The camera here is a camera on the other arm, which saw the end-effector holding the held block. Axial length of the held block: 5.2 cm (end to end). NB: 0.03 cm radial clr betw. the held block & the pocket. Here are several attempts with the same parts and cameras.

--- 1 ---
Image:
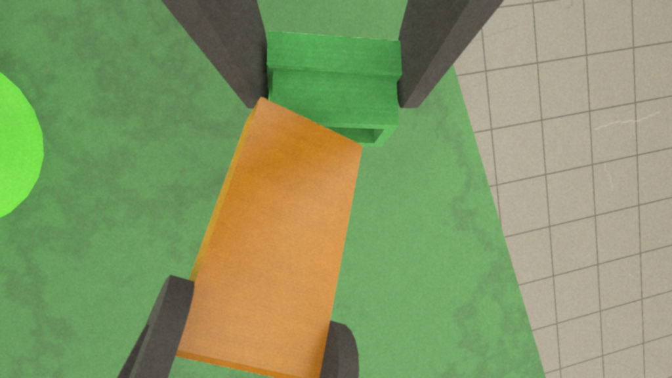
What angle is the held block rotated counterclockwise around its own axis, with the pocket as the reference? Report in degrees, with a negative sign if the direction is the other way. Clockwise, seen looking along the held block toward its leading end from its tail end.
-19
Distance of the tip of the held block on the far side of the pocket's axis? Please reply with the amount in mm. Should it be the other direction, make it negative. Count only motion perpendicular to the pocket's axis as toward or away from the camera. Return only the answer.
-14.3
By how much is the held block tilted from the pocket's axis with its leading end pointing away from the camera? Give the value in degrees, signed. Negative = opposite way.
14
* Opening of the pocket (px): (332, 134)

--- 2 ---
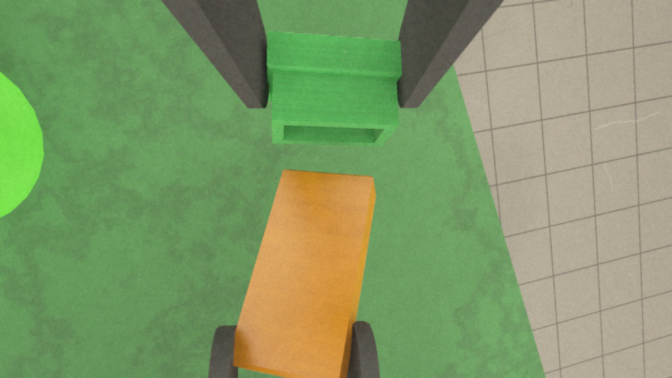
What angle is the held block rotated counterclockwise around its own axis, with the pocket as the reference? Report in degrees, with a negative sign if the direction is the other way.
19
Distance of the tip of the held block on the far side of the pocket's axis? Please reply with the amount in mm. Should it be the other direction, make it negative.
8.3
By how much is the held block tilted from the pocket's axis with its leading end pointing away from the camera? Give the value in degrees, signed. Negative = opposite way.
15
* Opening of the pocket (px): (332, 134)

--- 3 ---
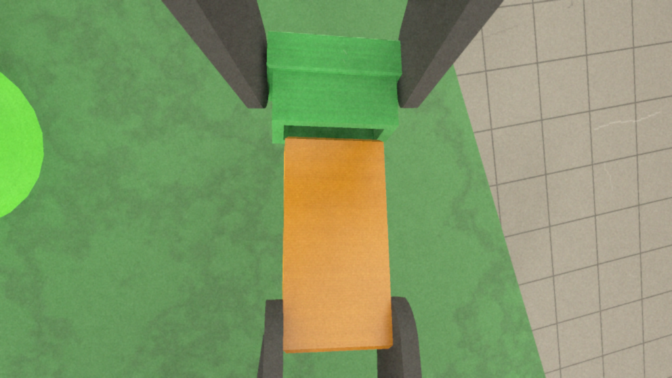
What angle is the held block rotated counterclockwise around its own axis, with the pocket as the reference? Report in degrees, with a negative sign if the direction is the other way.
0
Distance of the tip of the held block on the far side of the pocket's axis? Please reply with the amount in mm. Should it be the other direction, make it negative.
0.0
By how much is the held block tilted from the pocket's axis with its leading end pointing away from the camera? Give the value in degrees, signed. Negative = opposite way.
0
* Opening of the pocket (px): (332, 134)

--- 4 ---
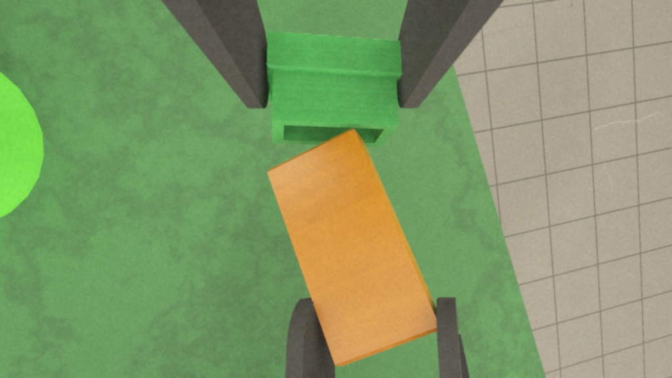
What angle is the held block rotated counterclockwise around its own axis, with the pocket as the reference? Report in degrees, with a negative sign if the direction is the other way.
26
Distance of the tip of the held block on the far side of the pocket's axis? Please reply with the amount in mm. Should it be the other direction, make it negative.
0.7
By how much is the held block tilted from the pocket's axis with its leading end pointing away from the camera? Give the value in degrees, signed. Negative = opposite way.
5
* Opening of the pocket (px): (332, 134)

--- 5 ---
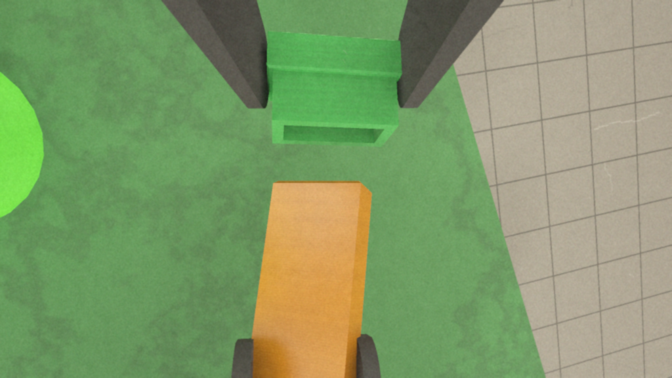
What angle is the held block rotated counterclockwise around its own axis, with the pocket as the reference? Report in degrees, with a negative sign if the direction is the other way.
29
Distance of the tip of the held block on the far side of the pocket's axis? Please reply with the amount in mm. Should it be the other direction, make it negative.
6.0
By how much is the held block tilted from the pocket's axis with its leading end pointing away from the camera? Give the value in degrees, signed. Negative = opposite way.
1
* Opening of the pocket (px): (332, 134)

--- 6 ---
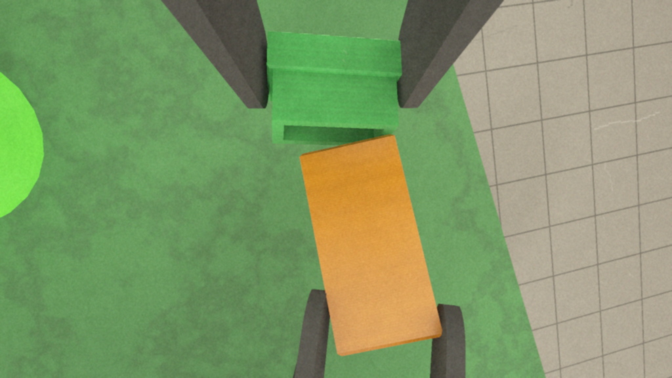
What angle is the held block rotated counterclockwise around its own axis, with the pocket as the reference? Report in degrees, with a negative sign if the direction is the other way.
14
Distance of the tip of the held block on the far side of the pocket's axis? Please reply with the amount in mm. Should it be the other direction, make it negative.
2.4
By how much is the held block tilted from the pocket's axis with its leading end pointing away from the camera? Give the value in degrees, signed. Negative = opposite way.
-2
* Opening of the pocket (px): (332, 134)

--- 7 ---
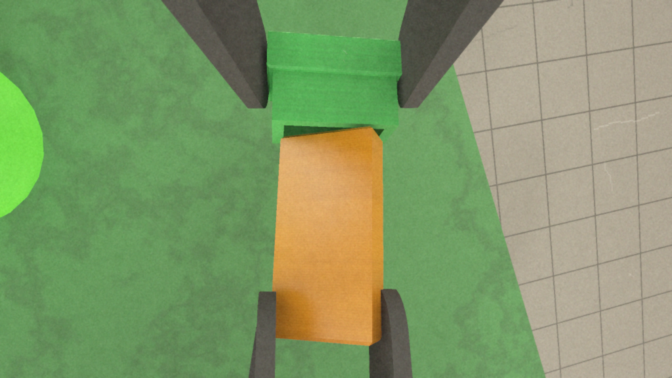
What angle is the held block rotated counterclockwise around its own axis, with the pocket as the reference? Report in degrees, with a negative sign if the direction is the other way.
29
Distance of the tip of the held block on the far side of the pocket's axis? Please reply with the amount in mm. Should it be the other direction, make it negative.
0.1
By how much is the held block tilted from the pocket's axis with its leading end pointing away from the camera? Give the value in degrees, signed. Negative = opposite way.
0
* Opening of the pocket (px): (332, 134)
